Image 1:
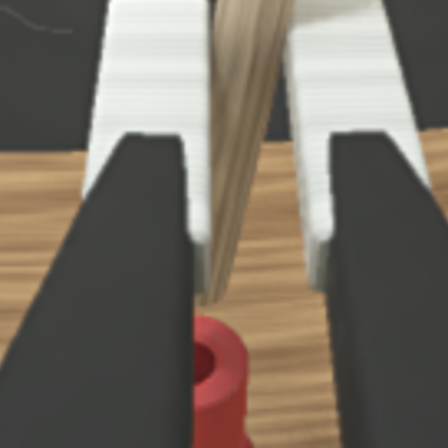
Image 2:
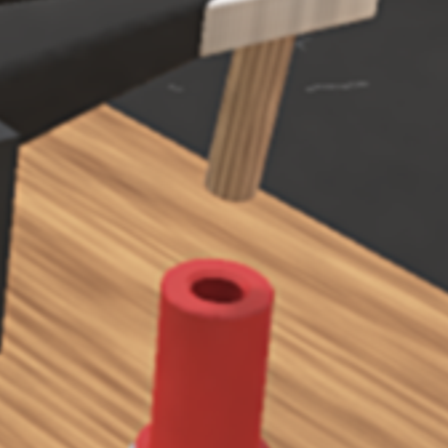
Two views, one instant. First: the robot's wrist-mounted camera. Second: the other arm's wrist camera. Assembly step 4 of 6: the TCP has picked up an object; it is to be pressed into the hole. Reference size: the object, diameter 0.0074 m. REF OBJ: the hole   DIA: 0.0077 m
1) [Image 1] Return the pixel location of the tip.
(196,283)

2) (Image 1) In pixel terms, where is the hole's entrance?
(186,358)

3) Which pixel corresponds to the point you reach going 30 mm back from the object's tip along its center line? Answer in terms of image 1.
(237,90)

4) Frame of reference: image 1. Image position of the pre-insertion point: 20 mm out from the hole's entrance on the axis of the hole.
(184,262)

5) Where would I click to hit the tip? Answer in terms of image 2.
(230,186)

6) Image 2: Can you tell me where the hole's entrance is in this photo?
(217,286)

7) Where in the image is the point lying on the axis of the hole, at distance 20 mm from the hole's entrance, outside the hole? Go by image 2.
(228,160)

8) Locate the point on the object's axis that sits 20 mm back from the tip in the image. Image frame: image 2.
(259,64)

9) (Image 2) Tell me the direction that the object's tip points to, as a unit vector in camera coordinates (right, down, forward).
[-0.13, 0.89, 0.44]

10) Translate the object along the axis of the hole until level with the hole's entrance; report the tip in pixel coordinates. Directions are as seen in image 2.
(221,291)

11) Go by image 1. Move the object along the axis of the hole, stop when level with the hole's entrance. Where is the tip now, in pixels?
(196,361)

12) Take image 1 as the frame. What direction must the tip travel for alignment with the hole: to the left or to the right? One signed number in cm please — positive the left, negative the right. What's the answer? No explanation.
0.13

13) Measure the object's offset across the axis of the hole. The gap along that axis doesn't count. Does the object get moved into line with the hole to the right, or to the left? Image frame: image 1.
left

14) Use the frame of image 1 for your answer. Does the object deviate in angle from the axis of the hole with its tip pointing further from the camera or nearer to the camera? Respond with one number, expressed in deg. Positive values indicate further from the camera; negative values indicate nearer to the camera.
-2

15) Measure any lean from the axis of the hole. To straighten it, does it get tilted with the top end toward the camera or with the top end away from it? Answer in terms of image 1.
Top toward

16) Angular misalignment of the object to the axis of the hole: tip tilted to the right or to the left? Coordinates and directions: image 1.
Left

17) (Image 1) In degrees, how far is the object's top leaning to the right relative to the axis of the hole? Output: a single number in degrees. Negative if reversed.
8

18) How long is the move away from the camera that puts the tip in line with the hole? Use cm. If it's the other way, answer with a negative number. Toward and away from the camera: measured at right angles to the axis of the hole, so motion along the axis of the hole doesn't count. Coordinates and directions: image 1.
0.05
